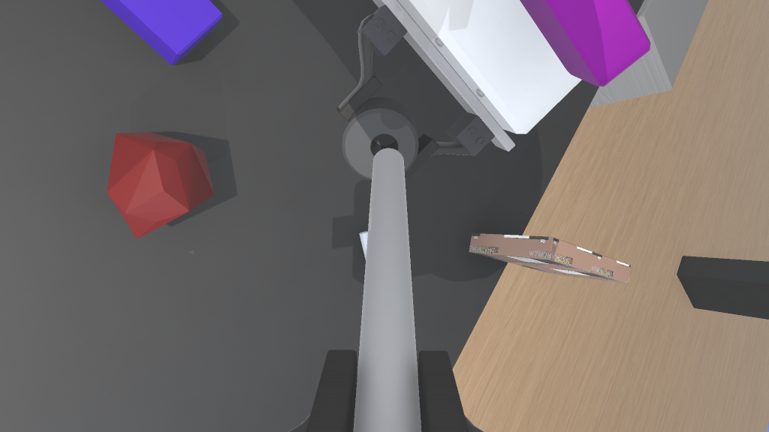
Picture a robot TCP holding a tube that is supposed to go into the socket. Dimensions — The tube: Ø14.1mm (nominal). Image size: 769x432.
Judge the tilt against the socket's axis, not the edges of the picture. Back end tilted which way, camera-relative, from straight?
Away from the camera.
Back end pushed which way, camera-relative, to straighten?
Toward the camera.
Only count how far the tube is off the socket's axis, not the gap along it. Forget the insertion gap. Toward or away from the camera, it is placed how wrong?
Too much toward the camera
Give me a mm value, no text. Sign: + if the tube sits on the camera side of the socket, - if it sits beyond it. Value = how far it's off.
5
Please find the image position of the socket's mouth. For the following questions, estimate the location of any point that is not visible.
(384, 147)
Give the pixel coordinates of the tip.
(388, 162)
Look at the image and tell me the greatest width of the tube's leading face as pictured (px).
31
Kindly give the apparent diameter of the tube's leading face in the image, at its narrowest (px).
28
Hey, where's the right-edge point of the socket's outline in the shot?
(398, 147)
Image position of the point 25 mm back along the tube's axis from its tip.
(388, 190)
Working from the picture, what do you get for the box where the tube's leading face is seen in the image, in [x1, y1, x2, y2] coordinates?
[373, 148, 403, 175]
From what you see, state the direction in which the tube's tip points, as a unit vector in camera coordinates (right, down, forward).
[0.01, -0.56, 0.83]
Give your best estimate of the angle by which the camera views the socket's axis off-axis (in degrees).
21
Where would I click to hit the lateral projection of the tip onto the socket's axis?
(383, 172)
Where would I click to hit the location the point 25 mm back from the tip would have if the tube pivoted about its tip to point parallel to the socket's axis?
(388, 186)
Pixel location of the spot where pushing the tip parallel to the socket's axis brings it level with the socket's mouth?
(388, 138)
